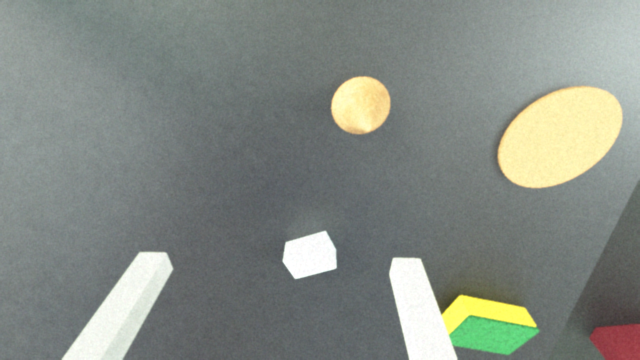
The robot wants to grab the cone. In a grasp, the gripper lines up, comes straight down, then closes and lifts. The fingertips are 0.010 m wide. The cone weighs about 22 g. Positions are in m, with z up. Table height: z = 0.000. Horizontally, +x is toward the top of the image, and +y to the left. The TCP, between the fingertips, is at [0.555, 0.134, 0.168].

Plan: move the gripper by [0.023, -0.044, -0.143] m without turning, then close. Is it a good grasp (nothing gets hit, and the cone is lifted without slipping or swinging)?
No.

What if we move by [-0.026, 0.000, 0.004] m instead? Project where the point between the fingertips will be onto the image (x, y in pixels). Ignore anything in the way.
[284, 307]

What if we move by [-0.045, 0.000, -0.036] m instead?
[294, 264]

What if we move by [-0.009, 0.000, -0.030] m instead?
[289, 226]

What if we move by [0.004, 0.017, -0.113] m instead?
[277, 138]
